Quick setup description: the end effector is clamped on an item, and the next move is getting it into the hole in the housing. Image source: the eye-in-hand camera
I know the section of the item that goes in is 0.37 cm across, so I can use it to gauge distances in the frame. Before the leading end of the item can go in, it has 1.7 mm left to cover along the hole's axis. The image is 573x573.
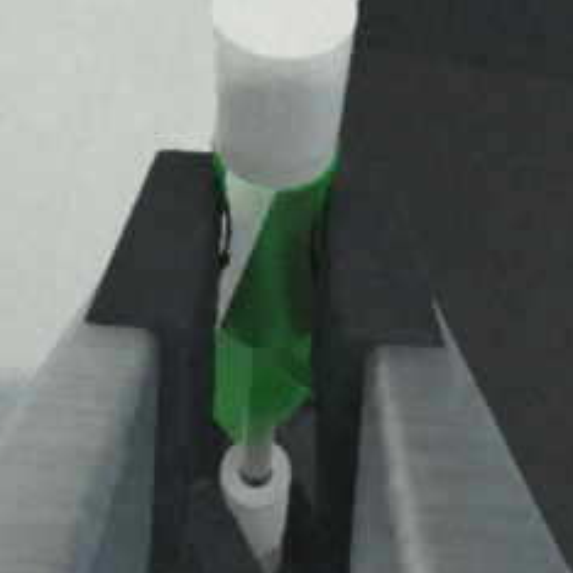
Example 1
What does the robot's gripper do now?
It's lined up and straight, so guide it straight in.
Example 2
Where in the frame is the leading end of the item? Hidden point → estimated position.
(256, 464)
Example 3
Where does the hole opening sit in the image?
(255, 471)
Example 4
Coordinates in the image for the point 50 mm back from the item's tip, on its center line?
(271, 210)
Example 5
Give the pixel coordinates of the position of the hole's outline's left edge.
(238, 469)
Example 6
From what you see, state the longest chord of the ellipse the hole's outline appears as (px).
34 px
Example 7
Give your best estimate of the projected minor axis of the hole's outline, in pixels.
33 px
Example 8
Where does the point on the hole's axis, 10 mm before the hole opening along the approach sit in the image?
(258, 431)
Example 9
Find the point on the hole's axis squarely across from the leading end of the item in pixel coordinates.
(256, 464)
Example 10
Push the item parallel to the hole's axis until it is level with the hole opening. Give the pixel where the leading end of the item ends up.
(256, 471)
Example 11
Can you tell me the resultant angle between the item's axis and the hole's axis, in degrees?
0°
